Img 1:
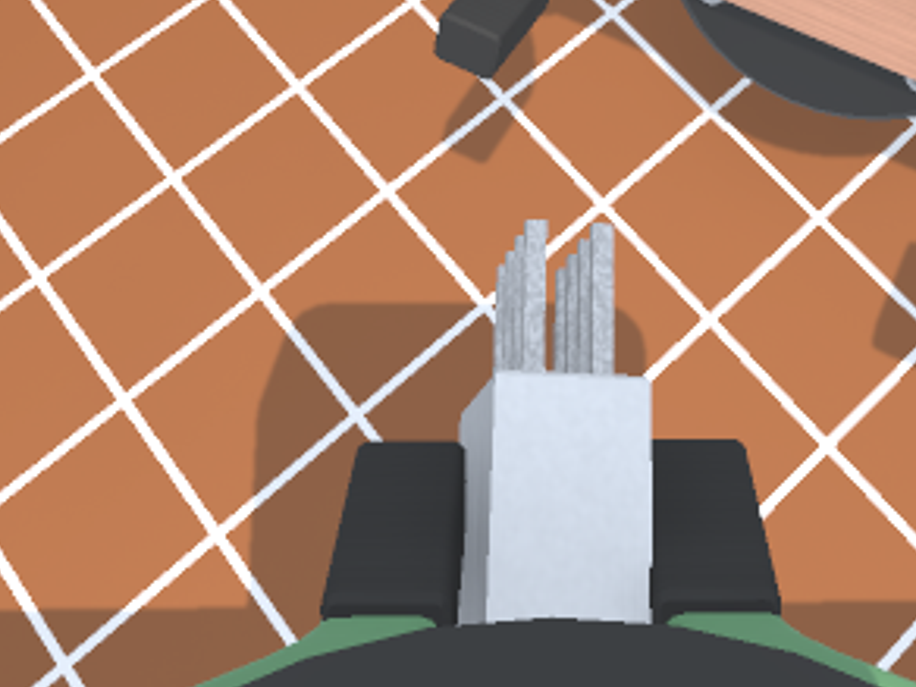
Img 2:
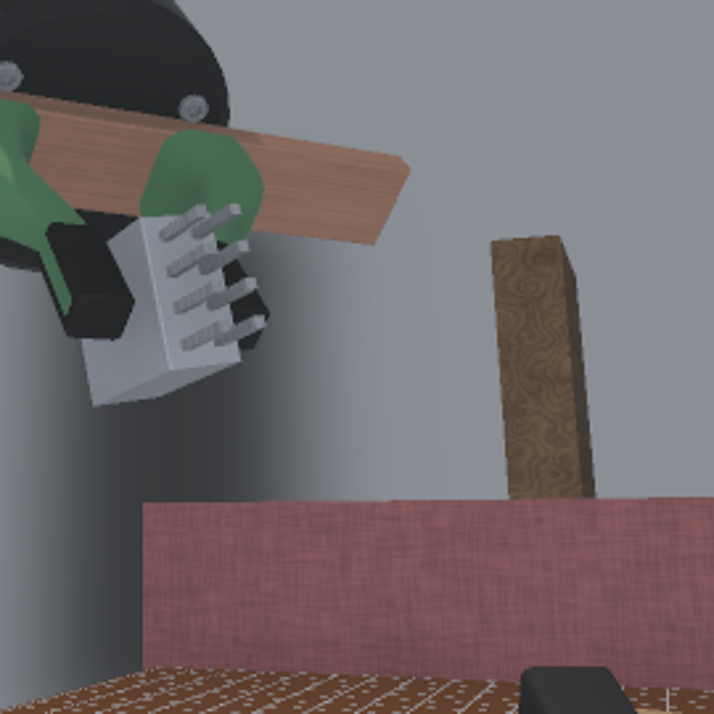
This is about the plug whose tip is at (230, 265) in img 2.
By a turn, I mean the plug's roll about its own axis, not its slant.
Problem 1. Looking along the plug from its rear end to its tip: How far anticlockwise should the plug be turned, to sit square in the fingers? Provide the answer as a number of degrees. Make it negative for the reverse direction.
10
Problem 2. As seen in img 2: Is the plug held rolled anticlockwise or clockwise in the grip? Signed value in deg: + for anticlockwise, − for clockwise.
10
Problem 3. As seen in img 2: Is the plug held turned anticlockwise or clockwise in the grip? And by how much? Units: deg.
Anticlockwise, 10°
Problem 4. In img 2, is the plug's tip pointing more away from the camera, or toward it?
Toward
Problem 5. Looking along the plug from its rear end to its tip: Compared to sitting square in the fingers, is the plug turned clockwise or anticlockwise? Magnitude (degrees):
Clockwise, 10°
